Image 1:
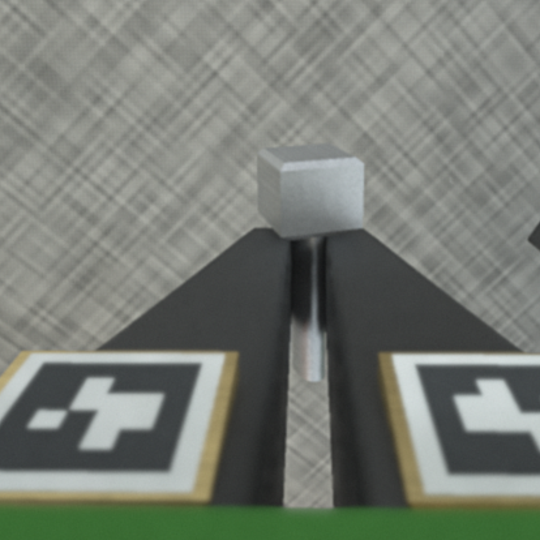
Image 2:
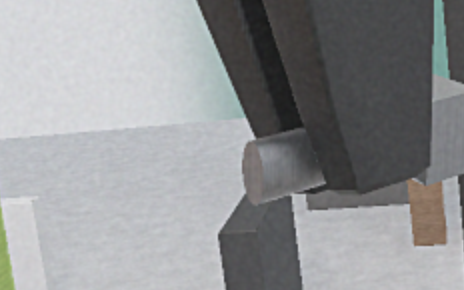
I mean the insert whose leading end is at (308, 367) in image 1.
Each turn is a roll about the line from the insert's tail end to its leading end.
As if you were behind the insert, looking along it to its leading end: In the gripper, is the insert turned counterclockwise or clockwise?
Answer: counterclockwise
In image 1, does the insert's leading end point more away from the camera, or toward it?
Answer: away
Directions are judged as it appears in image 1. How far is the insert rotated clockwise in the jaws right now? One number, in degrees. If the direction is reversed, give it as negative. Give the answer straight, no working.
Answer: -19
